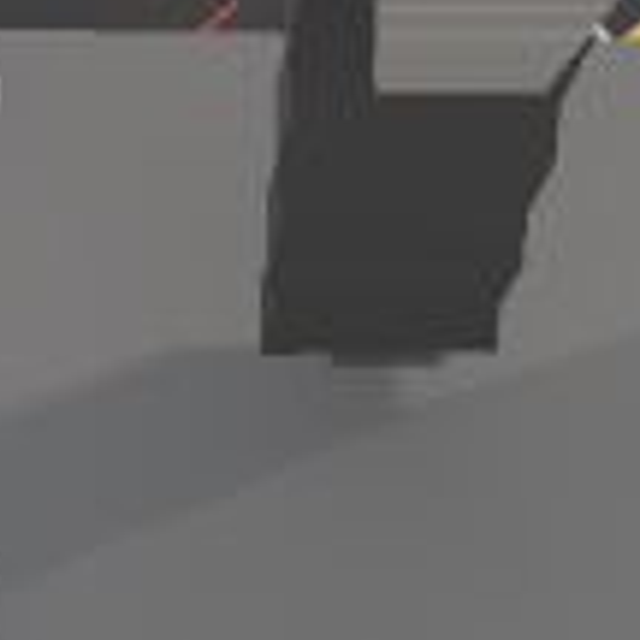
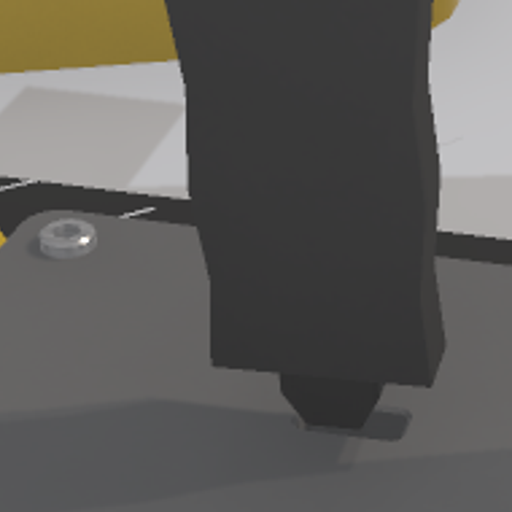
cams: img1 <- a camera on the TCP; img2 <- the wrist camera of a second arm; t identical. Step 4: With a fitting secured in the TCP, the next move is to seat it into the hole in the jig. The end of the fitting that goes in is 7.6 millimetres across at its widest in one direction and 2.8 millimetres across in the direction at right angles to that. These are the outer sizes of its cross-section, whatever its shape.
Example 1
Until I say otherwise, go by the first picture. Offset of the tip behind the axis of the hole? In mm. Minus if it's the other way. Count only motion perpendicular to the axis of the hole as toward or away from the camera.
-1.0
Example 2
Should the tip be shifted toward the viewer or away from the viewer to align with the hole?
away
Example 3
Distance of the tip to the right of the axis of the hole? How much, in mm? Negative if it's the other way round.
-0.8
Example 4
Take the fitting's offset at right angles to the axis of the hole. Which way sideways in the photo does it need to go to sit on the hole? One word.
right
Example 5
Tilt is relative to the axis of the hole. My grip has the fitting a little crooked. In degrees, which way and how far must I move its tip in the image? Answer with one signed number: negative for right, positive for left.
1.7°
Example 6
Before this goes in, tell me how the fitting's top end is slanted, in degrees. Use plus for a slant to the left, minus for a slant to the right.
+1.7°
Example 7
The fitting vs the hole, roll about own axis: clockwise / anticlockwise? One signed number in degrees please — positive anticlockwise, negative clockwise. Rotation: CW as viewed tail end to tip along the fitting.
+1.0
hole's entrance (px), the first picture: [386, 340]
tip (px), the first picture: [371, 349]
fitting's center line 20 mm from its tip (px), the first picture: [392, 237]
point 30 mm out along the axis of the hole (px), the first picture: [436, 164]
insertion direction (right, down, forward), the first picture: [0.00, 0.23, 0.97]
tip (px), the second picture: [335, 420]
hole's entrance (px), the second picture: [352, 418]
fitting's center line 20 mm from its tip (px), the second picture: [317, 197]
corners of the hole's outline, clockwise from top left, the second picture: [306, 398], [409, 411], [398, 439], [293, 425]
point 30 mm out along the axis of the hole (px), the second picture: [338, 70]
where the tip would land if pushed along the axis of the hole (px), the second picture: [335, 423]
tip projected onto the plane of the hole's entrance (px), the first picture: [371, 350]
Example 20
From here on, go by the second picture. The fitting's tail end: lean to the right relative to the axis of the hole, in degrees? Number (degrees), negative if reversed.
-1.5
